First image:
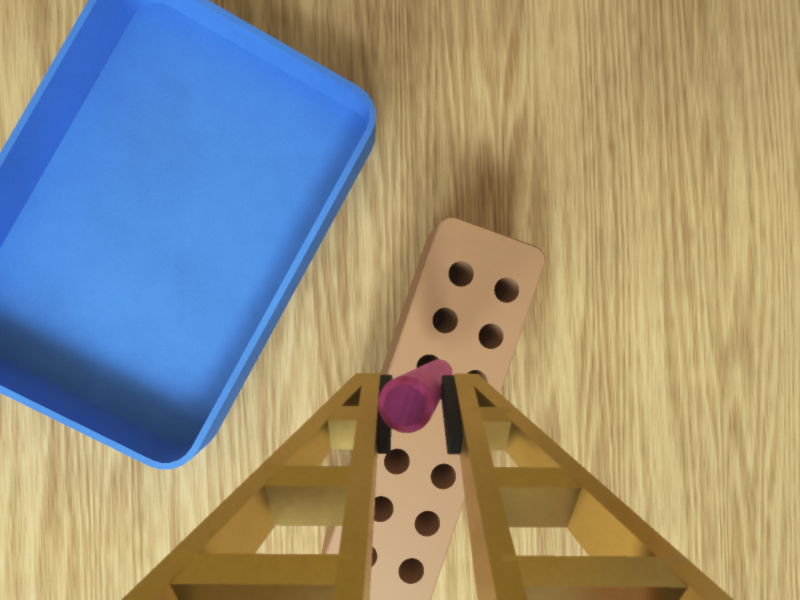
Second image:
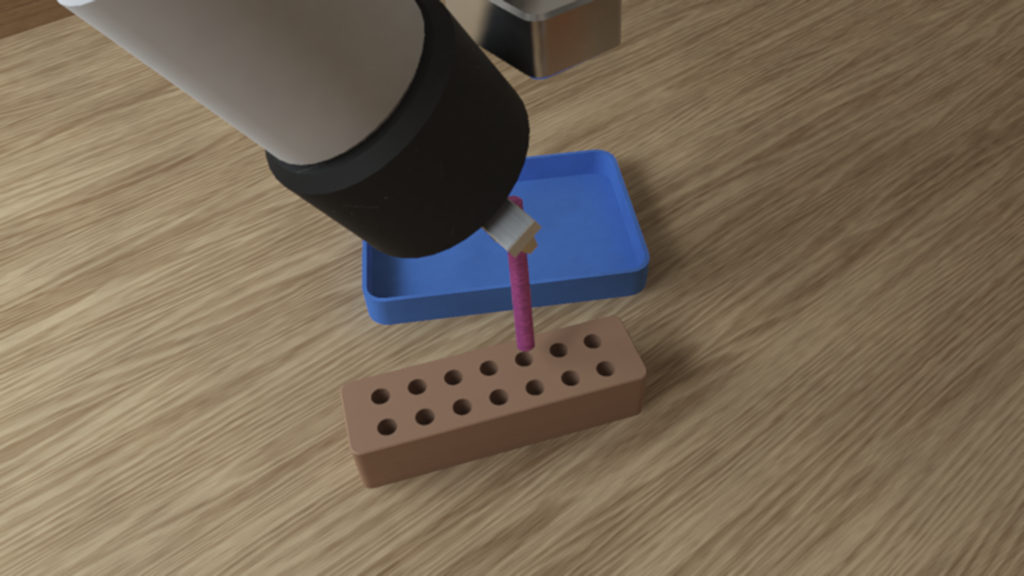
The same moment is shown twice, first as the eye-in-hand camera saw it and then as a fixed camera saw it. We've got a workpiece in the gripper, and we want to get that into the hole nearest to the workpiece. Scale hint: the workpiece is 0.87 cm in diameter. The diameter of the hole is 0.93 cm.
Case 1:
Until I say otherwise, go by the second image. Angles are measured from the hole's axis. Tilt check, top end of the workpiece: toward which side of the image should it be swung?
Right
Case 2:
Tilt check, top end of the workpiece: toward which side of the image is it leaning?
Left
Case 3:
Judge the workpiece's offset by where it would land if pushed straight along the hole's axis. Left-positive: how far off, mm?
-1 mm
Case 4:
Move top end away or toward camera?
toward
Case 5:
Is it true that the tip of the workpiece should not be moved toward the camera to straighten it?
Yes
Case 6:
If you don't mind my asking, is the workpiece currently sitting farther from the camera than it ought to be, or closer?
closer
